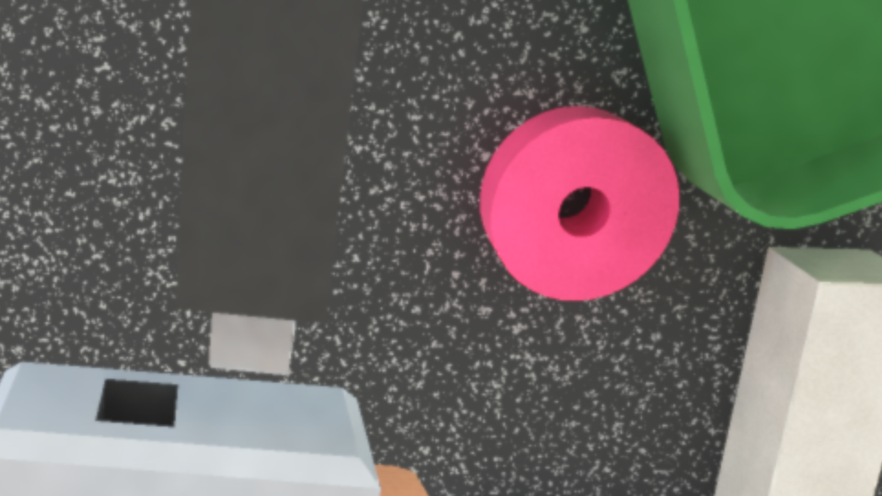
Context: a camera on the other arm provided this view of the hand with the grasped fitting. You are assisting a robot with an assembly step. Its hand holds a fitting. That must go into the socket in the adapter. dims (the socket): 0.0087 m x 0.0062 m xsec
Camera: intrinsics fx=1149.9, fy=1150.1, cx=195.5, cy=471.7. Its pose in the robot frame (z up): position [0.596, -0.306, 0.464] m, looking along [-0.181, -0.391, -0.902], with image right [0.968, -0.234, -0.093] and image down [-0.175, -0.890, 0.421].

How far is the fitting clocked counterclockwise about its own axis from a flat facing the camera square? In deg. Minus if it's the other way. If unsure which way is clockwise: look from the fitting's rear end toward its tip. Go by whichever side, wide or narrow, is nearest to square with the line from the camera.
-3
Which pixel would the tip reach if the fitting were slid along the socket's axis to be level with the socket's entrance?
(245, 420)
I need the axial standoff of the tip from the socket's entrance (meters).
0.006 m
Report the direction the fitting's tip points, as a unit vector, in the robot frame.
[-0.29, -0.95, -0.06]
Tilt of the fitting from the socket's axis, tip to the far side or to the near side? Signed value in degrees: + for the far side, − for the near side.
+2
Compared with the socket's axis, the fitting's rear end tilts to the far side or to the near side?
Near side
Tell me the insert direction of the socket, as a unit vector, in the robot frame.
[-0.31, -0.95, -0.02]
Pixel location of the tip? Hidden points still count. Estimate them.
(253, 350)
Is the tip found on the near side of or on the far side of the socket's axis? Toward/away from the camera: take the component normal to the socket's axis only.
Near side
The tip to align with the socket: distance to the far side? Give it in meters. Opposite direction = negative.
+0.002
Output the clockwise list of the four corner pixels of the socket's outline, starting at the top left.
(105, 378), (178, 384), (174, 427), (95, 421)
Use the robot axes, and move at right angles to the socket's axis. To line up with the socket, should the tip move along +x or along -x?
-x
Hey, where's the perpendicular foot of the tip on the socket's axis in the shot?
(142, 332)
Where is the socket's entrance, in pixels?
(138, 401)
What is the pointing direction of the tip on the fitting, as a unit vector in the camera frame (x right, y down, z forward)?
[-0.05, 0.88, 0.48]
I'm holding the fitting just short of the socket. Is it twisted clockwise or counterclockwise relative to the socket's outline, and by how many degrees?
Clockwise, 6 degrees.
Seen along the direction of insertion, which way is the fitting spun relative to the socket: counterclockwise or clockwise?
It's spun clockwise.
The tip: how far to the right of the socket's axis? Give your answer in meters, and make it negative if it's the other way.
+0.009
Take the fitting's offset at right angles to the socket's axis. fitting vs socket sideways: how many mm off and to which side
9 mm, right
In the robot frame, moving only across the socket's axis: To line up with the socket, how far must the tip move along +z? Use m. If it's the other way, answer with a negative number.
-0.001
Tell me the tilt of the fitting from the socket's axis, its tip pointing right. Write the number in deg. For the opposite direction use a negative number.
+1
